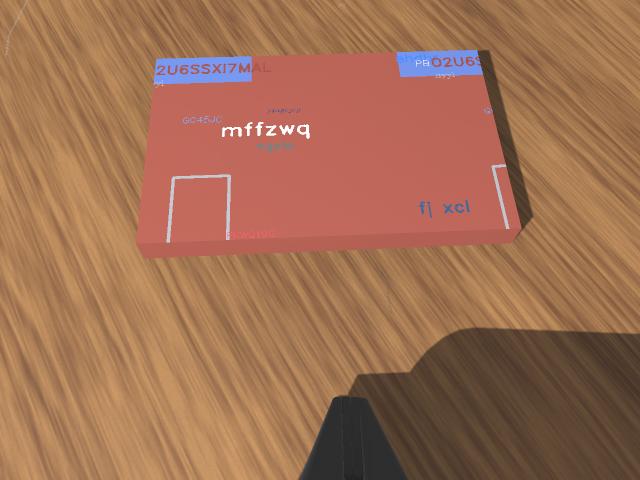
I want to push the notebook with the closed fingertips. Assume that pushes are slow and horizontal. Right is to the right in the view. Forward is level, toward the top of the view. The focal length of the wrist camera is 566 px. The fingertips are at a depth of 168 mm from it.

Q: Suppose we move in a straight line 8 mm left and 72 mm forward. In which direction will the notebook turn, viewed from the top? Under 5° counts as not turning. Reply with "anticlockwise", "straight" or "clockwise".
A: straight

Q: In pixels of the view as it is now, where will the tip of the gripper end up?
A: (323, 196)
